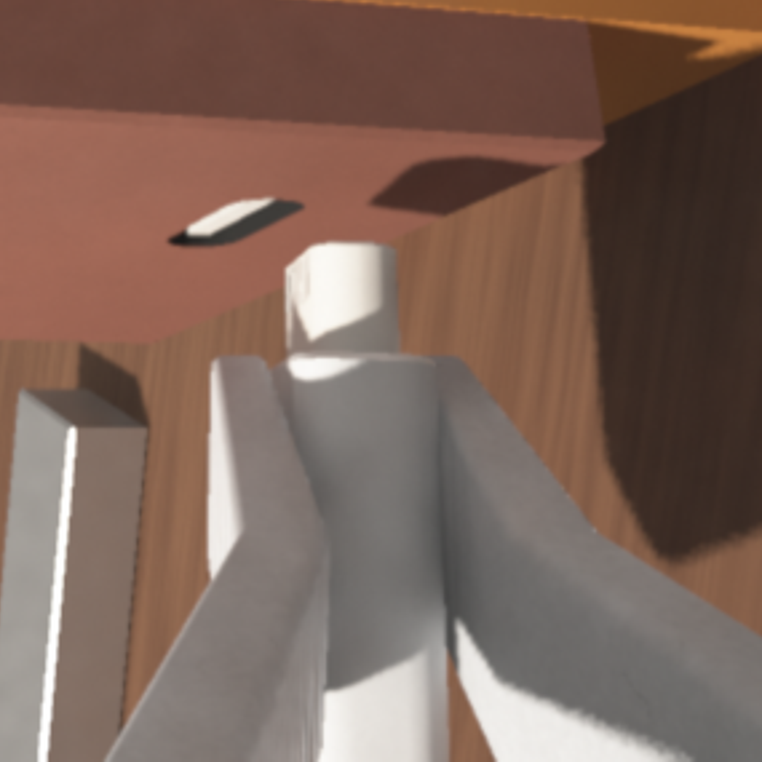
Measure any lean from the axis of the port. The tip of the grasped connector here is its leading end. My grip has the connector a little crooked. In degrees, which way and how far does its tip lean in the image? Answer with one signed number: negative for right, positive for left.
-5°
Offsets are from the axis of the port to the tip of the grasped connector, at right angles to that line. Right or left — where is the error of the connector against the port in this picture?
Right
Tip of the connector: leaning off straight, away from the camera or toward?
Toward
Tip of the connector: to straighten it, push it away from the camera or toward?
Away
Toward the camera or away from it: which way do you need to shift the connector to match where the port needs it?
Away
